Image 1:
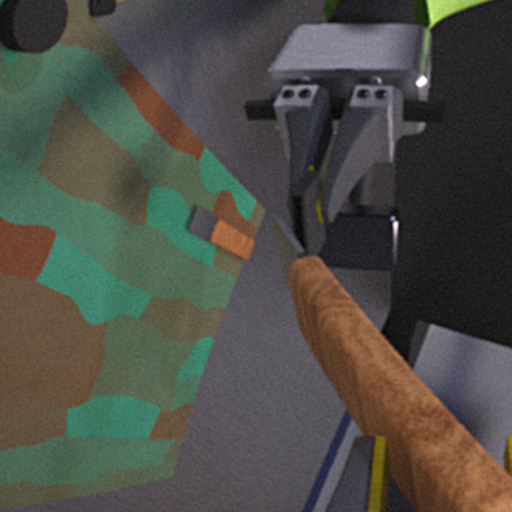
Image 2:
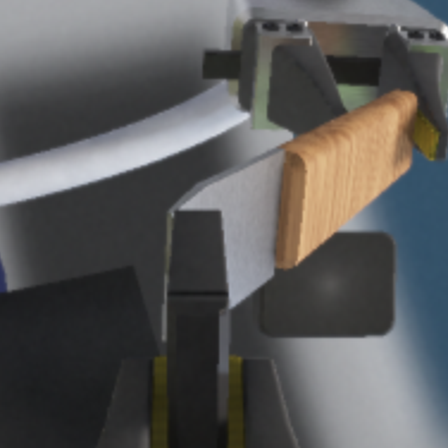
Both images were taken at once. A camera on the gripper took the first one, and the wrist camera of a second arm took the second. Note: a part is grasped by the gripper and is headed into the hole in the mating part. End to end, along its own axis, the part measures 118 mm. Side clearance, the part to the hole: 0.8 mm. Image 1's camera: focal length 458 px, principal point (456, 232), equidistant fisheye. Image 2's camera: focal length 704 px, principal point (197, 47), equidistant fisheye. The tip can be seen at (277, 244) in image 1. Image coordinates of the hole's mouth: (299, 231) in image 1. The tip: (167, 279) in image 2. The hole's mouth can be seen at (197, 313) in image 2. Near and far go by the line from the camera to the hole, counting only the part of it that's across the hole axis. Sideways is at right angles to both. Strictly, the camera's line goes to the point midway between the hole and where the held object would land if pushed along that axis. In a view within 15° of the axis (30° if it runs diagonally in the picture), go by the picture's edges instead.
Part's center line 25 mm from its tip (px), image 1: (297, 277)
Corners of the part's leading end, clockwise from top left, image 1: (270, 214), (273, 213), (283, 271), (281, 272)
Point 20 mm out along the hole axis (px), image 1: (282, 258)
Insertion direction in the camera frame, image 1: [-0.02, -0.42, 0.91]
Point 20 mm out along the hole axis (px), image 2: (197, 252)
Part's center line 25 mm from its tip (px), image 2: (248, 230)
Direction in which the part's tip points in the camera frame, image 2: [-0.54, 0.09, -0.84]
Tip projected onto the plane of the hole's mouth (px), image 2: (163, 318)
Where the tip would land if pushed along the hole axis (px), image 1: (287, 229)
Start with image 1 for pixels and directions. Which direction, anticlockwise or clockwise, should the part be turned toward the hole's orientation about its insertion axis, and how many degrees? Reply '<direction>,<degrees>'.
clockwise,3.0
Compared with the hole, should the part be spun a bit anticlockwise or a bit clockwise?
clockwise
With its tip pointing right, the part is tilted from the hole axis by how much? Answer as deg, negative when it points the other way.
-24.8
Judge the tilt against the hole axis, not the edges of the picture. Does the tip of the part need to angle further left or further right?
Further right
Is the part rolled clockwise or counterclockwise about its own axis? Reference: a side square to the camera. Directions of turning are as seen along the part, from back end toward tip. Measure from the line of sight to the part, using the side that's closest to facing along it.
Clockwise
